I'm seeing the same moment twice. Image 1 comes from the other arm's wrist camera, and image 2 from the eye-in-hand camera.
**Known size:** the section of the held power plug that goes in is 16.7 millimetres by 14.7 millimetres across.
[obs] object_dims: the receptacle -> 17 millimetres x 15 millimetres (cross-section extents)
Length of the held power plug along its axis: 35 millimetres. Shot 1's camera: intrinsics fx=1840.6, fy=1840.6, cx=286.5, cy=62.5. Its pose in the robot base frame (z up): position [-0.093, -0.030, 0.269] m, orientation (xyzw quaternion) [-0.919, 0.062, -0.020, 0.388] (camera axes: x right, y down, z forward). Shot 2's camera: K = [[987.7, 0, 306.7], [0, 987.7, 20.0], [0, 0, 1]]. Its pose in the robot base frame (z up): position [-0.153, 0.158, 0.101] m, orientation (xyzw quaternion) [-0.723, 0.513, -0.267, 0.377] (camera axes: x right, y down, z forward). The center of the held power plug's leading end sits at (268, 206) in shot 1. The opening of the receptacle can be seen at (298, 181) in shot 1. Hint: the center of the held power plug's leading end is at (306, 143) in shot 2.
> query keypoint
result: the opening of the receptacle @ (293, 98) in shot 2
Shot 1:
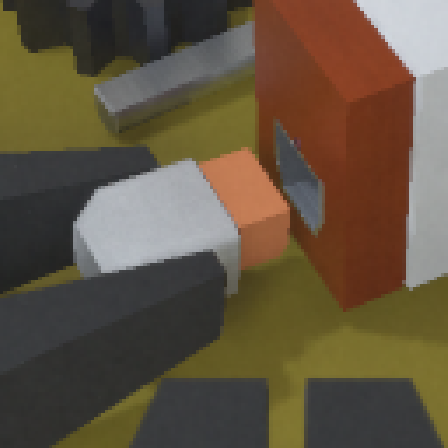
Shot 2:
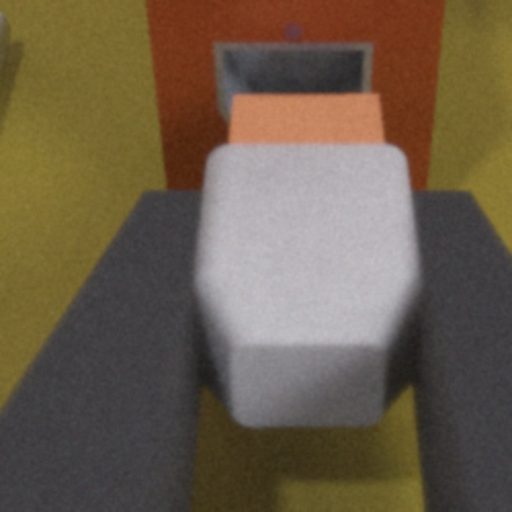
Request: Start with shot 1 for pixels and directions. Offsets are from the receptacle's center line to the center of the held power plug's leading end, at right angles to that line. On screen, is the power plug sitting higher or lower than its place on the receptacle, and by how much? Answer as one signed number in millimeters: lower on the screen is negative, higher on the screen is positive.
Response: -2.1 mm

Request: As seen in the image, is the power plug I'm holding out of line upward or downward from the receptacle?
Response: downward

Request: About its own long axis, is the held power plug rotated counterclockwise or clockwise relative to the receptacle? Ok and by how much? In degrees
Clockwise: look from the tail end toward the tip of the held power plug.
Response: 0°

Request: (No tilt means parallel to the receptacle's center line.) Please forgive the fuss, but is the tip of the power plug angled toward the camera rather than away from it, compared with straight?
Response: No

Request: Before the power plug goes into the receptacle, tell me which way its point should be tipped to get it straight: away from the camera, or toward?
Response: Toward

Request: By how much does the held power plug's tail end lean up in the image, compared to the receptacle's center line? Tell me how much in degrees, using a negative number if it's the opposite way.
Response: 2

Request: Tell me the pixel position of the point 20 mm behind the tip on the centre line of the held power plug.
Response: (166, 241)

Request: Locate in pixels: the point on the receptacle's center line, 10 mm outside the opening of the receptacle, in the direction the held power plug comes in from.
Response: (249, 201)

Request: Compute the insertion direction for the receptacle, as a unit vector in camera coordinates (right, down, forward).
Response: [0.89, -0.32, 0.32]

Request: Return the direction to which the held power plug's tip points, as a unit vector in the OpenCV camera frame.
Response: [0.89, -0.28, 0.36]

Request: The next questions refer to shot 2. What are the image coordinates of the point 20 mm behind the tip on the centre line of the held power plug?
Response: (307, 266)

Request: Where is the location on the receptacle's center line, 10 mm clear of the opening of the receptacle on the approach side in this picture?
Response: (292, 153)

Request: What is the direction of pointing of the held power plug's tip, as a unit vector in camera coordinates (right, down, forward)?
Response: [-0.01, -0.52, 0.86]

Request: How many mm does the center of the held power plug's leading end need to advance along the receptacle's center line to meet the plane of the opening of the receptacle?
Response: 6.8 mm

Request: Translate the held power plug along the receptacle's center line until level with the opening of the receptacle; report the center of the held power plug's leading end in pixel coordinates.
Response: (306, 106)

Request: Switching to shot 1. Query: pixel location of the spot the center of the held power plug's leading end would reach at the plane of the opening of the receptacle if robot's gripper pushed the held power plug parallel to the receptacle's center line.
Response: (302, 192)
